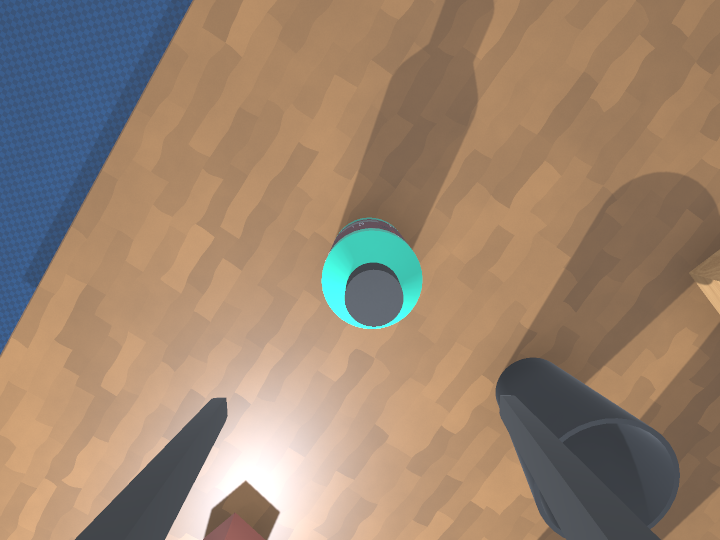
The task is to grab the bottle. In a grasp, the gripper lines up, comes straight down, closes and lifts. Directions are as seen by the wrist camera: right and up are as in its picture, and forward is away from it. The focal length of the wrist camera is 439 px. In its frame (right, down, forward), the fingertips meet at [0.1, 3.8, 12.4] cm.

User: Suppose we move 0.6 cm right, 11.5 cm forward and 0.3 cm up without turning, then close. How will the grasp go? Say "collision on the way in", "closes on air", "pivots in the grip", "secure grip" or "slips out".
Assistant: closes on air
